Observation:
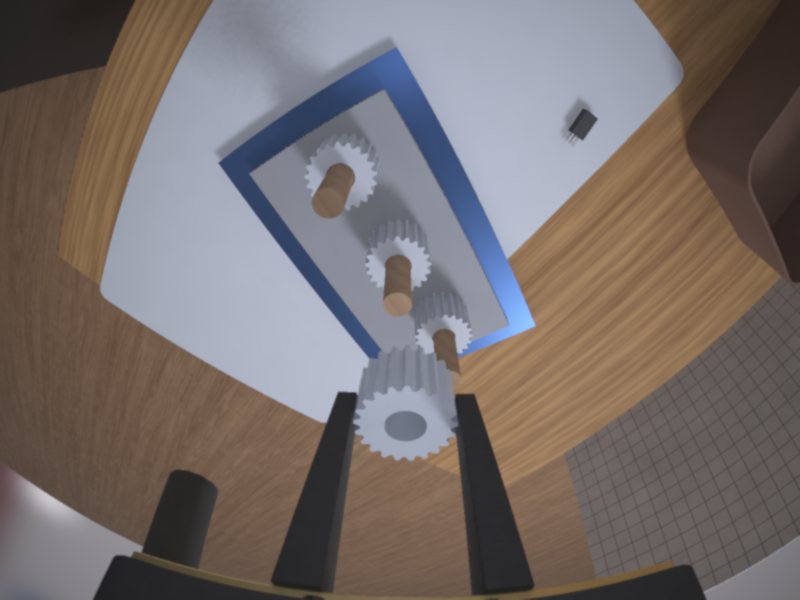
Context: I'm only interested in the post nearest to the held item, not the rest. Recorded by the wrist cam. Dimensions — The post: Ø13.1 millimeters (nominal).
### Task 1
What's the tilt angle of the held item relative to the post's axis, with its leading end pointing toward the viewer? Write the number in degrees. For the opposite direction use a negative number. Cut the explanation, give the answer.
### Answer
-9
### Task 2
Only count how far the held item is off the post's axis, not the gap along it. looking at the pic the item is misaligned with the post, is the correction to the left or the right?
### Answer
to the left
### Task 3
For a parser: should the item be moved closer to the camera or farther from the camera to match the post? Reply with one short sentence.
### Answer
It should be moved closer to the camera.
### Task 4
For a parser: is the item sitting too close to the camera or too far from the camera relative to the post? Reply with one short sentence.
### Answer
It is too far from the camera.
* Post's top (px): (397, 304)
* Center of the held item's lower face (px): (406, 383)
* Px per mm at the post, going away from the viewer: 1.8
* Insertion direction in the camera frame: [0.01, -0.57, 0.82]
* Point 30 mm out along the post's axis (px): (396, 349)
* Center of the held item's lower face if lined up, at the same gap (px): (396, 372)
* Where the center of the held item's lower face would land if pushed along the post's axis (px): (405, 315)
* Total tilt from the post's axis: 9°
